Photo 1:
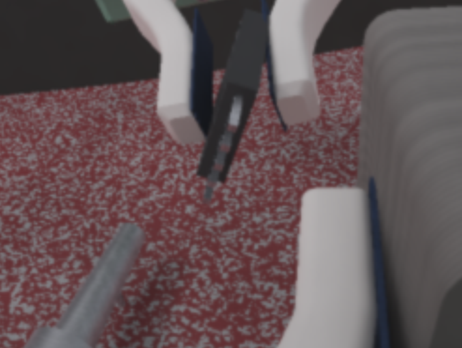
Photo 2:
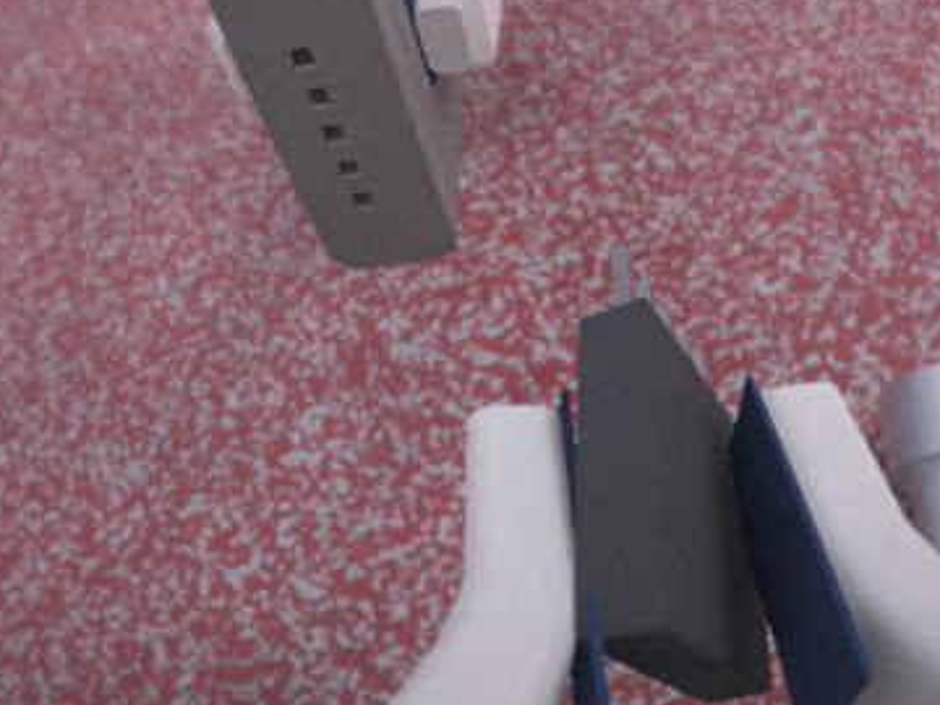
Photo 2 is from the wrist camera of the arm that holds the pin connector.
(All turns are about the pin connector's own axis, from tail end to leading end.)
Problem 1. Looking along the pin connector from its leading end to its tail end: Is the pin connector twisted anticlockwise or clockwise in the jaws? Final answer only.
clockwise
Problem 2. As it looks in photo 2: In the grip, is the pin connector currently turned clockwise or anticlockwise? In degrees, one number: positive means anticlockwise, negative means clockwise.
31
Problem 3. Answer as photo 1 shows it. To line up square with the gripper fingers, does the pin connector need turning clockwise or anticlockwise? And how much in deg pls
anticlockwise, 31°
